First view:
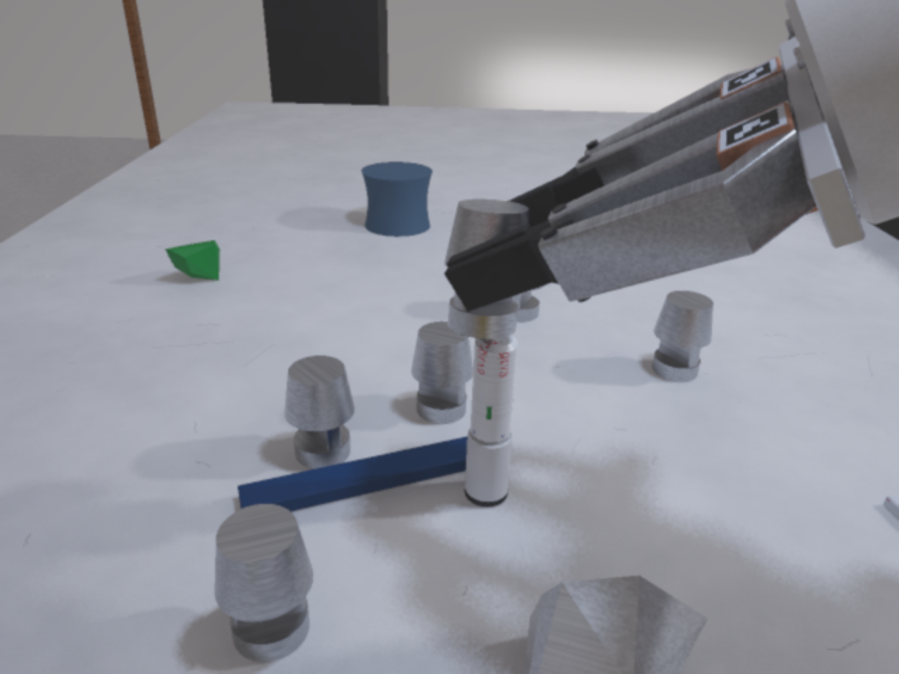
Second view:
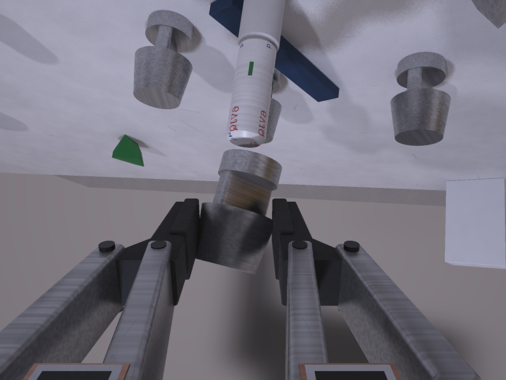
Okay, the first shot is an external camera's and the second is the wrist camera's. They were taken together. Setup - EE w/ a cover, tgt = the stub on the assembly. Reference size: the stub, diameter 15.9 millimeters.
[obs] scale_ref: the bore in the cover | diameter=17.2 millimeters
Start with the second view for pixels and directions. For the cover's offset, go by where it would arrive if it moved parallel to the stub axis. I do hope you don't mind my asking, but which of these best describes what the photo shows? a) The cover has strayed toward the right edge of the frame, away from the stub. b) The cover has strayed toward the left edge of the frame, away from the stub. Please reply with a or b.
a
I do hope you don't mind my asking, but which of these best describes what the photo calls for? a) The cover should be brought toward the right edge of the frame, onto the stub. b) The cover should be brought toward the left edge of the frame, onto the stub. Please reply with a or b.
b
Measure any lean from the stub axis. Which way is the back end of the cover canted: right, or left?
It's canted left.
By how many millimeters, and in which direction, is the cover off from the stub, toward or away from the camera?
4.6 mm away from the camera
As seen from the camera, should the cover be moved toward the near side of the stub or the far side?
near
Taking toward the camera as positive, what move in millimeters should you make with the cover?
4.6 mm
